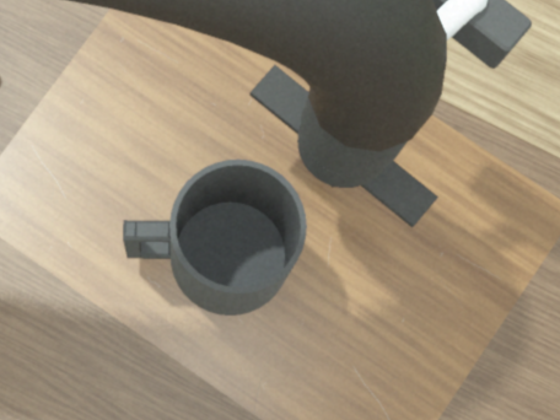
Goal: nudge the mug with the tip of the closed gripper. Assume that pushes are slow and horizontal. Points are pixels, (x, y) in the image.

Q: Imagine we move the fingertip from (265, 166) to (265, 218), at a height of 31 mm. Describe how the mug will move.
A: It slides, and turns clockwise by about 15° (seen from above).
